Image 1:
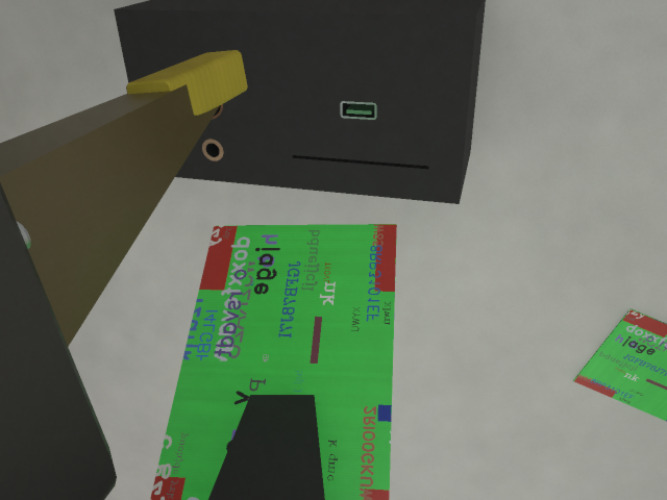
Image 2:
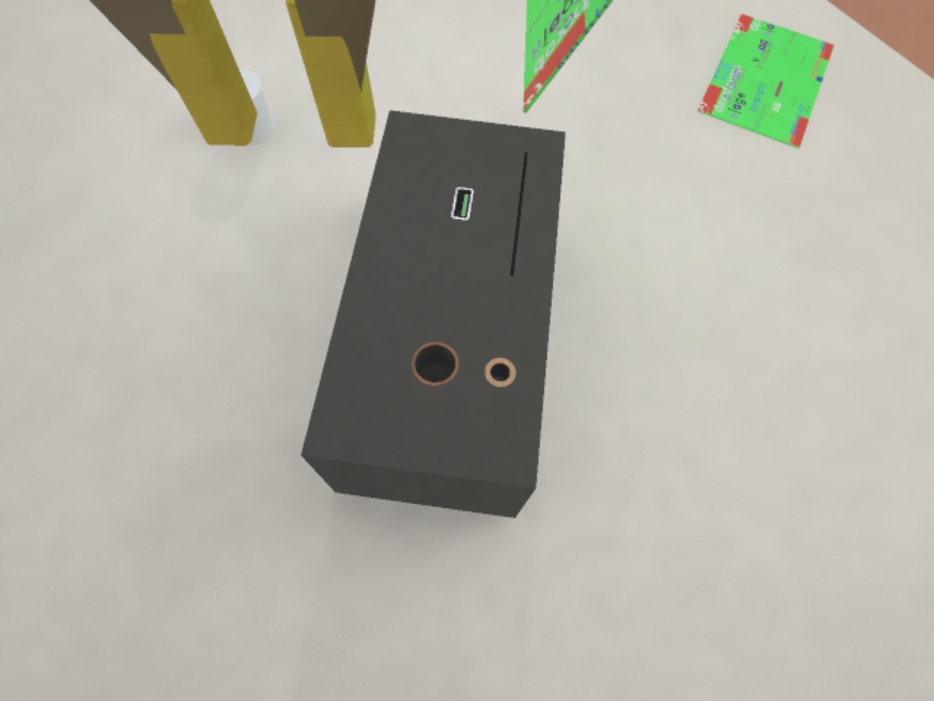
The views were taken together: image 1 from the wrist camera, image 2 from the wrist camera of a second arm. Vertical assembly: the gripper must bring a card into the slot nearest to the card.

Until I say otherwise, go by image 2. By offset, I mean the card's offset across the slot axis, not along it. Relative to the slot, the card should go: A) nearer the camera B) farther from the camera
B

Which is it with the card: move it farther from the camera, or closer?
Move it farther from the camera, 0.9 mm.

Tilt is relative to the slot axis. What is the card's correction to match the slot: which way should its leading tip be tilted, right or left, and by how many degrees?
Right, 27 degrees

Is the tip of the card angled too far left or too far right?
Too far left

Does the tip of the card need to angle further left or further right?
Further right

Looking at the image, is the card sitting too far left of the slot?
Yes

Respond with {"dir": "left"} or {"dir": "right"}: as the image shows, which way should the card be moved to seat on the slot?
{"dir": "right"}

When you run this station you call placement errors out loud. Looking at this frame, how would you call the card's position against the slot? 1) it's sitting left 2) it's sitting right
1

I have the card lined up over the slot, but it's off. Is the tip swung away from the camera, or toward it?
Toward the camera.

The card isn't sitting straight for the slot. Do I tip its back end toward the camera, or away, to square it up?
Toward

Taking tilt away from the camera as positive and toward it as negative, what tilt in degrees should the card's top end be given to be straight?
-11°
